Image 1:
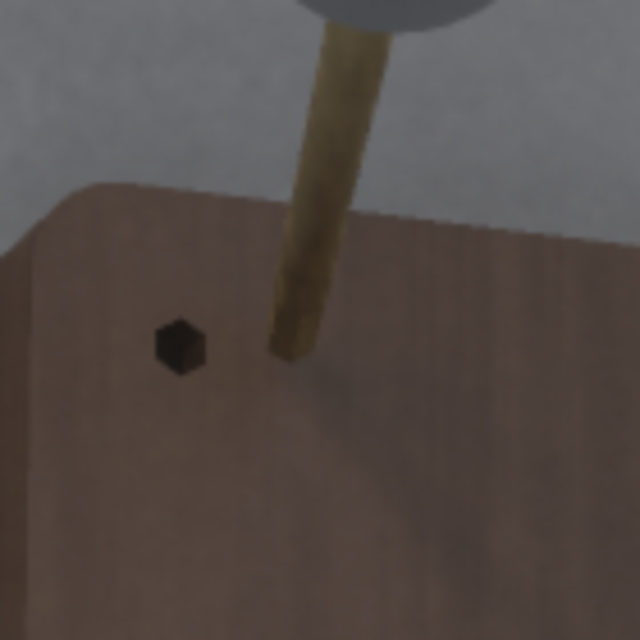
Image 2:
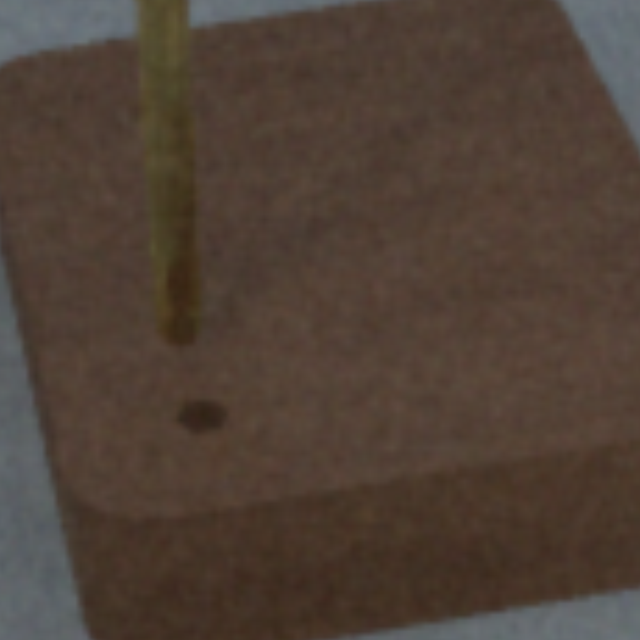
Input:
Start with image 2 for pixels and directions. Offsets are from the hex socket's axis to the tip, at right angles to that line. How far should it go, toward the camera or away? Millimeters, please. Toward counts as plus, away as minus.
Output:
+5.9 mm
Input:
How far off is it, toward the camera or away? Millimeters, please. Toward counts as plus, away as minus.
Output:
-5.9 mm
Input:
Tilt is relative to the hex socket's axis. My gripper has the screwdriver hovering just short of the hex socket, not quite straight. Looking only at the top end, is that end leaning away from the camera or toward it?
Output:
Toward the camera.
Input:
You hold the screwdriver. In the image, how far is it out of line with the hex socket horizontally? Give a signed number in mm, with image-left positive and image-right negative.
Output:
+1.1 mm
